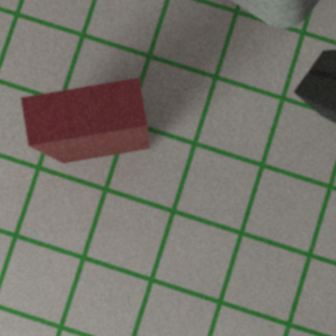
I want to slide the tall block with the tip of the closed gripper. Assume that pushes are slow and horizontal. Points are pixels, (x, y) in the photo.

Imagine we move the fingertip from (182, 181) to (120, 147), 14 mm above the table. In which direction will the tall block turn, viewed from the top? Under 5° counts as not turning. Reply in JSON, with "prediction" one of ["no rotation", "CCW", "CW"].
{"prediction": "CCW"}
